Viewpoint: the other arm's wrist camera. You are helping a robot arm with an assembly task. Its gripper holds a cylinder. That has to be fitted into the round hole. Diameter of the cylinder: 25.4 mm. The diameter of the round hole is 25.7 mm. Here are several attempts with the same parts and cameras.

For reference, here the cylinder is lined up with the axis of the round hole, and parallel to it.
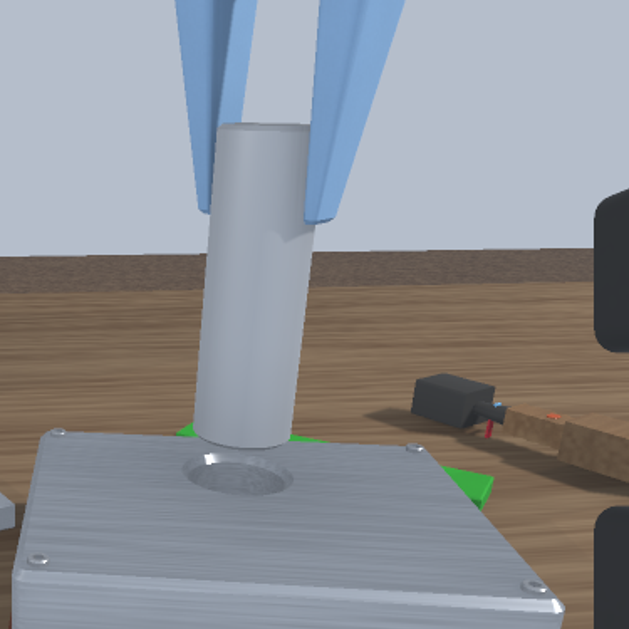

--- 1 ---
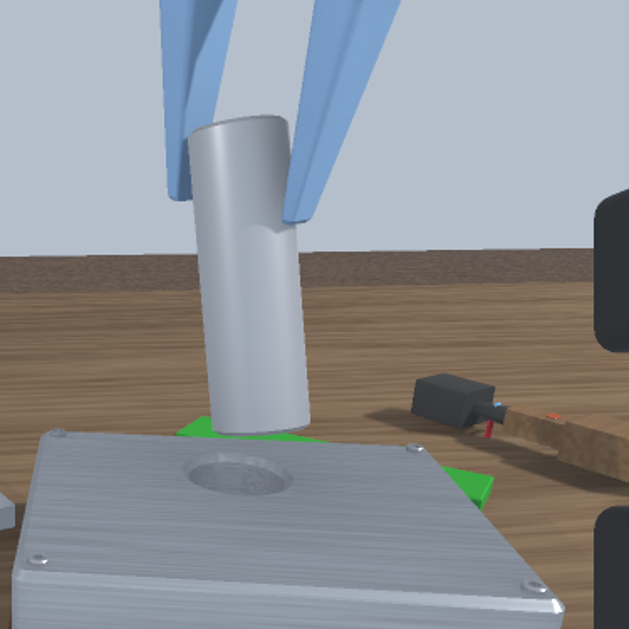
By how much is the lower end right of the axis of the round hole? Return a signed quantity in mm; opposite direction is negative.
5.1

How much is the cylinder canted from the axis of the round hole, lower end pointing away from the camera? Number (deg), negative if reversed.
-11
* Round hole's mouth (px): (236, 473)

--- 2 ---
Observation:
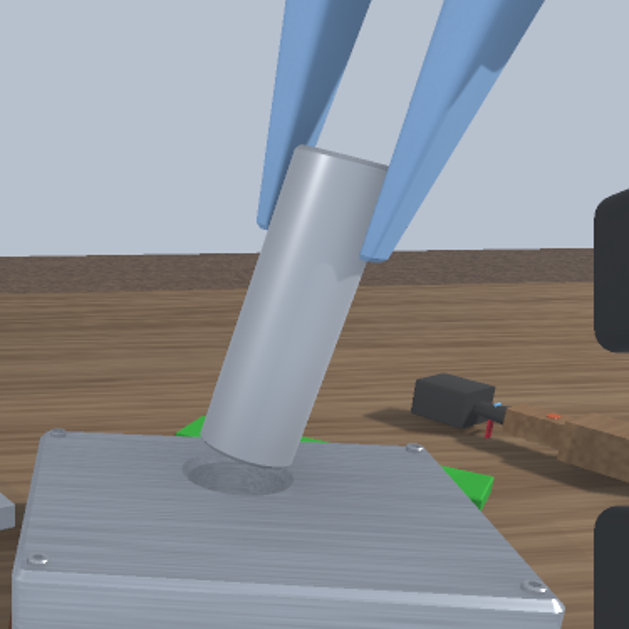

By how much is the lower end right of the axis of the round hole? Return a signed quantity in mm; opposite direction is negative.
1.4

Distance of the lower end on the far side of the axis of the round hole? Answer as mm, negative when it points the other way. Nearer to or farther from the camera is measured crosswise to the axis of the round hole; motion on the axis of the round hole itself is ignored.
2.7
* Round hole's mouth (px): (236, 473)

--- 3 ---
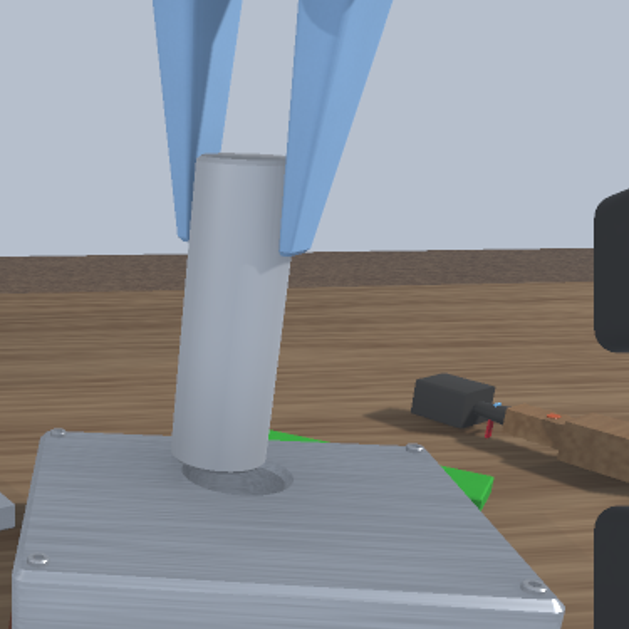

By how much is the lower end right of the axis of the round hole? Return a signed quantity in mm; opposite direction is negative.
-5.6

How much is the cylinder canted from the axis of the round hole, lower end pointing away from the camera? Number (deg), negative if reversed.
0

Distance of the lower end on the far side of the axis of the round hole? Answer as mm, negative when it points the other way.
1.3
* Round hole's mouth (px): (236, 473)

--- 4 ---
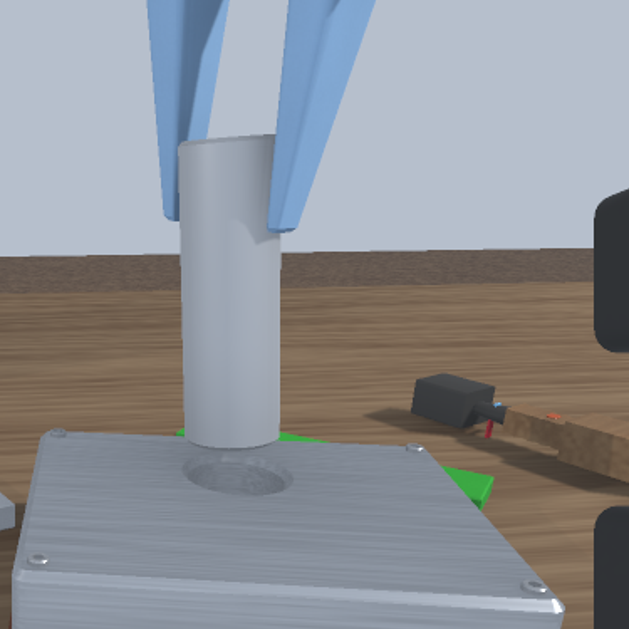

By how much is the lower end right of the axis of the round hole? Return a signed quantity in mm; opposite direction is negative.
-2.3

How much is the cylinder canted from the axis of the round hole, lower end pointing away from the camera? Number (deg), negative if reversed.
-3

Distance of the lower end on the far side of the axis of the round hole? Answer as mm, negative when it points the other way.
5.3
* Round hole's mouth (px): (236, 473)

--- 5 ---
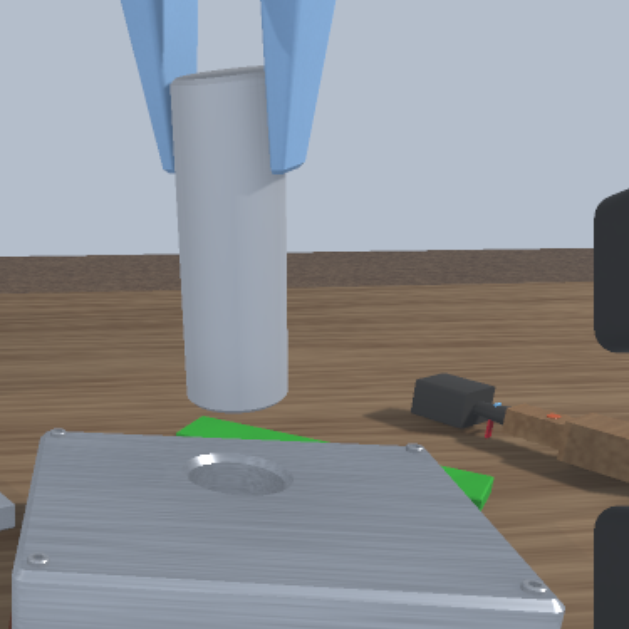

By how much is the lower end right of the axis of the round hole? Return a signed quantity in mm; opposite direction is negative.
-2.0

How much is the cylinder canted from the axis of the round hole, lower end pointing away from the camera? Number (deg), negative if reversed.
6

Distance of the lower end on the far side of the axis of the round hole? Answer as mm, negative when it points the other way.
-3.8
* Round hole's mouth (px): (236, 473)

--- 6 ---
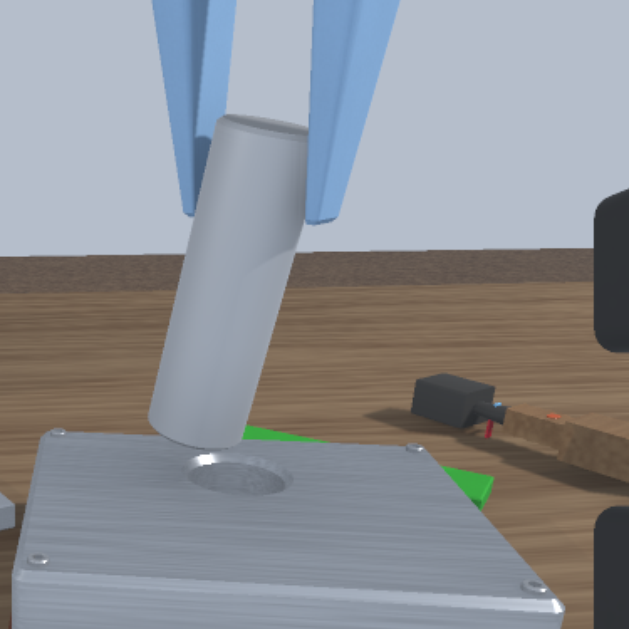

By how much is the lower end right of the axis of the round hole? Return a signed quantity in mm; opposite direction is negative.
-12.3

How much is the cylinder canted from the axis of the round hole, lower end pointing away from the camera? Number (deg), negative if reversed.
5
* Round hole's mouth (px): (236, 473)
